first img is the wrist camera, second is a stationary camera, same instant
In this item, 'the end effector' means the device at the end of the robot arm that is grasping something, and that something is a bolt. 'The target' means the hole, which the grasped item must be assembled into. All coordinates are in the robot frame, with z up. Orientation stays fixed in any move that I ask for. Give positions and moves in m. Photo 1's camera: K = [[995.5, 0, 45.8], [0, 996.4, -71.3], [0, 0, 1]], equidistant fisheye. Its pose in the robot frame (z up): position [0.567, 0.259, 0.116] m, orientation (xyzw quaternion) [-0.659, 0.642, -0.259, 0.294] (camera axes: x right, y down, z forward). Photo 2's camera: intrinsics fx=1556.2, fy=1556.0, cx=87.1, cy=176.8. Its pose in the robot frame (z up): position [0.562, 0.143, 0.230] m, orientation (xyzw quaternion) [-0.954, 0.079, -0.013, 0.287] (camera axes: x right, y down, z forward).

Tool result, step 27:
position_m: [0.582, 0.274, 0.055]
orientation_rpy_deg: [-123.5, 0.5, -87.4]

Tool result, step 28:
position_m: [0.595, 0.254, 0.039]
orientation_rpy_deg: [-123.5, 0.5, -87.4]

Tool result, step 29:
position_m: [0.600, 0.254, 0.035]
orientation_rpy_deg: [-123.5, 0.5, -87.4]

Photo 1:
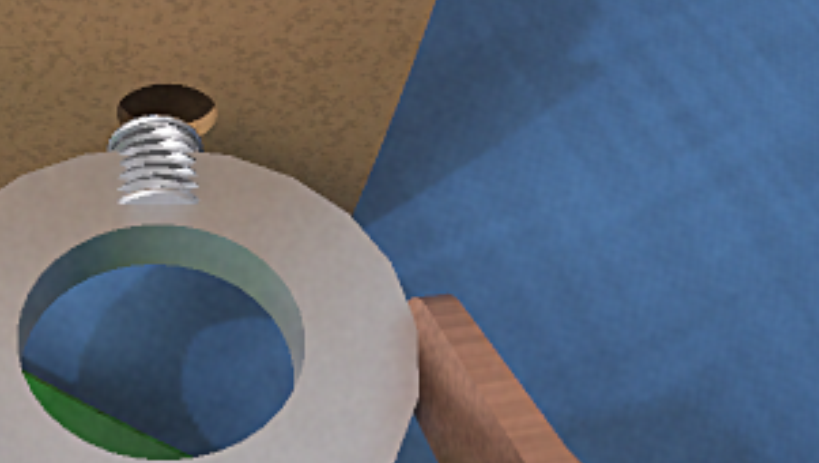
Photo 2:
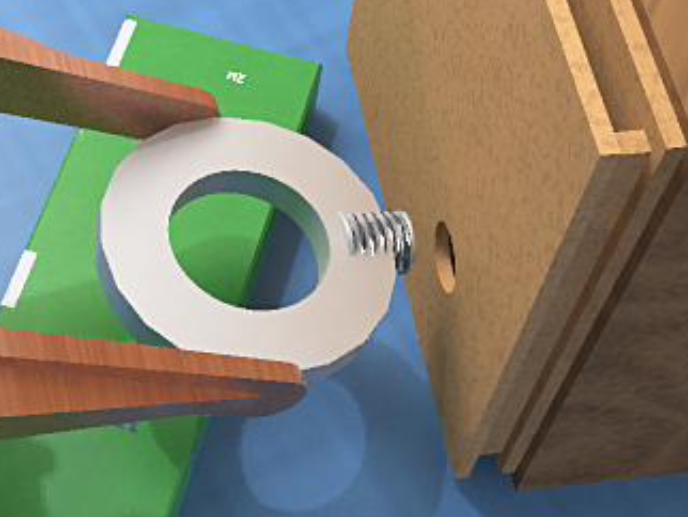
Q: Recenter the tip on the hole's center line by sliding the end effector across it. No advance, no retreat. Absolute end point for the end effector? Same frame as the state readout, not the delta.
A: [0.600, 0.253, 0.032]
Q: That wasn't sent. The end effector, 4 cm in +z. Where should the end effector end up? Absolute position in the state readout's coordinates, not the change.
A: [0.600, 0.254, 0.075]
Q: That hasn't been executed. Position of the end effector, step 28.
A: [0.595, 0.254, 0.039]
